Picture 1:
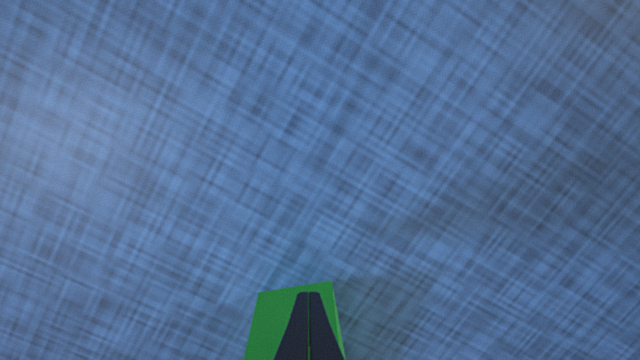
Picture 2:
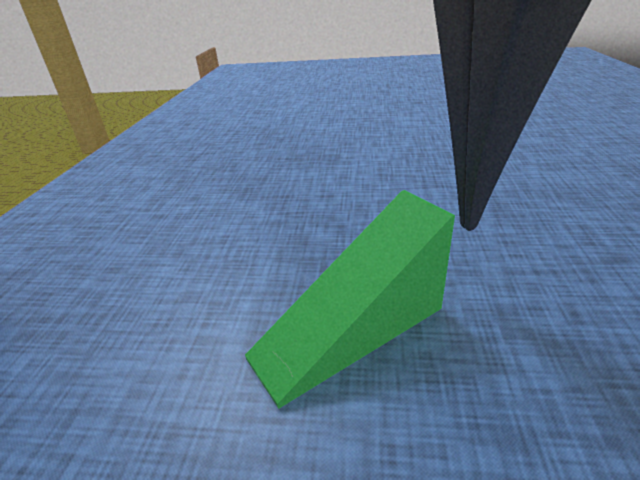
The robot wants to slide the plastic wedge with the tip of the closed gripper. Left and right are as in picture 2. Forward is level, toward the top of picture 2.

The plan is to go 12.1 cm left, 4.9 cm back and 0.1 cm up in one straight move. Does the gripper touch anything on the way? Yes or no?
Yes
